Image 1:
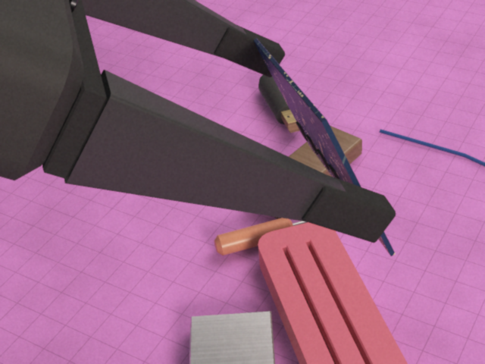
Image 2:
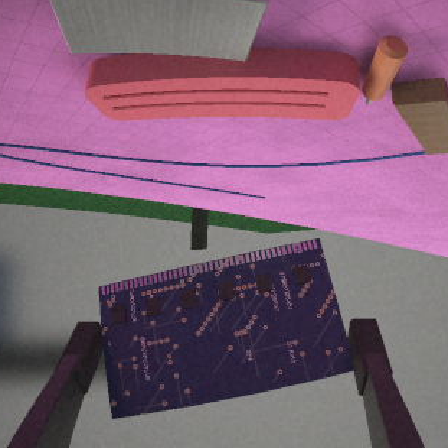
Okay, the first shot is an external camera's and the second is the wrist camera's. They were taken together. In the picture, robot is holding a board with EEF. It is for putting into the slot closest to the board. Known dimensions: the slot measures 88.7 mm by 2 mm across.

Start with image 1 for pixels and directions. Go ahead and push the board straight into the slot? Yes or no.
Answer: No. Swing the board's back end 24 degrees to the right and 5 degrees toward the viewer, pivoting on its leading end. Then push it straight in.
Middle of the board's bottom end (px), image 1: [346, 193]
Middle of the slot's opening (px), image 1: [343, 312]
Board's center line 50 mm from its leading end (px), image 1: [285, 77]
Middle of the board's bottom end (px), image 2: [205, 262]
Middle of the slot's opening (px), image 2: [214, 103]
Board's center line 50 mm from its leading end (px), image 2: [229, 394]
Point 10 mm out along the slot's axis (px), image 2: [213, 125]
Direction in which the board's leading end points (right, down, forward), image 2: [-0.21, -0.92, 0.32]
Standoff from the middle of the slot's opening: 64.6 mm
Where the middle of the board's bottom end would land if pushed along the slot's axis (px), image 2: [214, 103]
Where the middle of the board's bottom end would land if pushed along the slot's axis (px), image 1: [343, 312]
